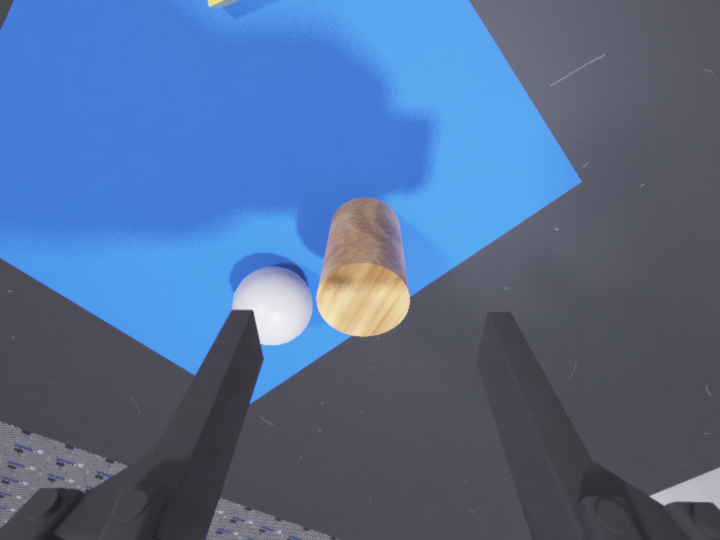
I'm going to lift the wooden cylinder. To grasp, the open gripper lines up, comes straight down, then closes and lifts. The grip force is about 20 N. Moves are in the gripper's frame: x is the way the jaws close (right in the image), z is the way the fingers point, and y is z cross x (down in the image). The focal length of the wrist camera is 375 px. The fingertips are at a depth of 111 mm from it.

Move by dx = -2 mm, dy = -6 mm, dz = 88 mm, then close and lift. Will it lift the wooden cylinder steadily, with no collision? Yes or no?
No

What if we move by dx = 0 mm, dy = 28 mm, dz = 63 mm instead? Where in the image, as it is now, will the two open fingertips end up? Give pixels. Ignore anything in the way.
[300, 288] and [439, 289]

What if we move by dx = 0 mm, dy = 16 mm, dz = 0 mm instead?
[267, 373] and [472, 376]
